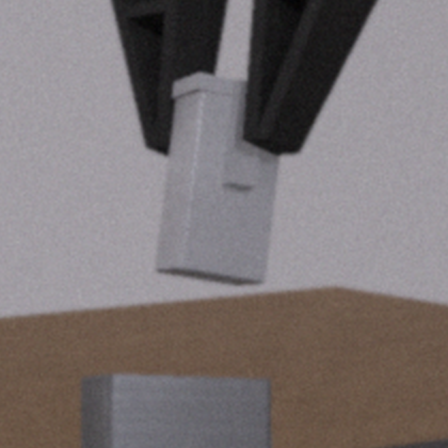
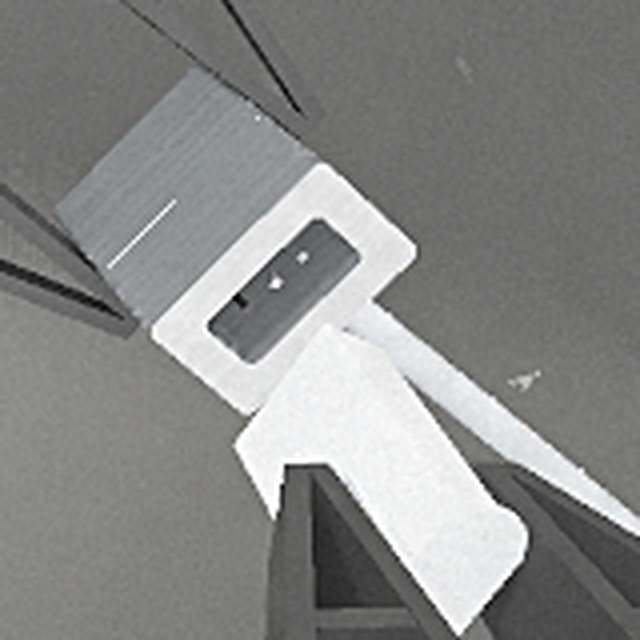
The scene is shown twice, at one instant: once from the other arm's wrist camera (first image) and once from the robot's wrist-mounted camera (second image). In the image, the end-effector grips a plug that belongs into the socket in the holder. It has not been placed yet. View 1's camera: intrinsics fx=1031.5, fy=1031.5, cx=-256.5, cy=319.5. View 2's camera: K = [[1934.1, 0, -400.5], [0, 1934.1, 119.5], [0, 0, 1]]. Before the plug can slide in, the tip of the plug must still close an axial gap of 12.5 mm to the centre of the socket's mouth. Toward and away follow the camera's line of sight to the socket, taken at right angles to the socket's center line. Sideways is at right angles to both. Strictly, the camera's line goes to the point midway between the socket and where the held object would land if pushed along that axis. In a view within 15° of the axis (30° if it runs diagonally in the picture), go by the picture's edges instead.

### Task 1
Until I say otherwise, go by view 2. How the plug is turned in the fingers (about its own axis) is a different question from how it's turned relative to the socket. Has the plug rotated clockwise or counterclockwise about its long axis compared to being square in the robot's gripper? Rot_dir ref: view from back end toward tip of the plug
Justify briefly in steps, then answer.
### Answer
Across its tip, its midline runs from (261, 459) to (354, 334)
Square in the fingers, that would run from (296, 466) to (318, 327)
So it's rolled about 27° clockwise
Answer: Clockwise

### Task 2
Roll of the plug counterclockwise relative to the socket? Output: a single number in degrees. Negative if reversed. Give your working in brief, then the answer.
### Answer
Across its tip, its midline runs from (261, 459) to (354, 334)
Matched to the socket, that would run from (245, 449) to (370, 345)
So it's rolled about 15° counterclockwise
Answer: 15

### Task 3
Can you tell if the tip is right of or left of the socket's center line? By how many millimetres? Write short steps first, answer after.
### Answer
Tip at (307, 397), socket at (283, 291)
Gap along the axis ≈ 12.5 mm
Pushed straight in, it lands at (237, 322)
Its miss has a component of 54.8 px left
Scale that way ≈ 12.71 px/mm
Offset = 54.8 / 12.71 = 4.3 mm
Answer: 4.3 mm left

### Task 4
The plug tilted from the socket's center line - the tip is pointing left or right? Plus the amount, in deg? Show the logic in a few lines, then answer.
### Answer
Tip at (307, 397)
20 mm back along its center line: (411, 561)
If it were straight, that would be at (446, 548)
The difference has a component of 34.6 px left
At about 15.71 px/mm, that's 34.6 / 15.71 = 2.2 mm
Its back end leans asin(2.2 / 20) = 6° that way, so its tip points right
Answer: 6° right

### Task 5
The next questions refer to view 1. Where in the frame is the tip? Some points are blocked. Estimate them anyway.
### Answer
(208, 278)

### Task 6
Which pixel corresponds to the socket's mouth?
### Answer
(171, 378)

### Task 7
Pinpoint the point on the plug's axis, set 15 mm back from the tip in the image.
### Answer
(223, 158)

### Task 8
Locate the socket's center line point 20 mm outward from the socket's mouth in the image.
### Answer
(170, 219)

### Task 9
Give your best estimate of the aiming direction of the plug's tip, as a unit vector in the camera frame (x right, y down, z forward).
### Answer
[-0.14, 0.99, -0.03]

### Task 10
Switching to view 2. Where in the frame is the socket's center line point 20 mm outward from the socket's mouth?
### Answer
(408, 415)

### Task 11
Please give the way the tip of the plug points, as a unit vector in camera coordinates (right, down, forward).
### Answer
[0.00, -0.40, 0.92]

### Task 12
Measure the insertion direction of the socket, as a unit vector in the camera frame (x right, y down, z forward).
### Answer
[-0.11, -0.35, 0.93]

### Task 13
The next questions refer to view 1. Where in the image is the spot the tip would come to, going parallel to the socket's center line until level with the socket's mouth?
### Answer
(209, 379)

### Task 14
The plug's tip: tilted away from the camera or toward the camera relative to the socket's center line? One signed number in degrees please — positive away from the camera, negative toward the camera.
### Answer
0

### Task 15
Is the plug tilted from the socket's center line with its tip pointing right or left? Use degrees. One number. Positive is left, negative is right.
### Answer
7

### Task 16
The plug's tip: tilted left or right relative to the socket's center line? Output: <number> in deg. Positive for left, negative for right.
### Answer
7
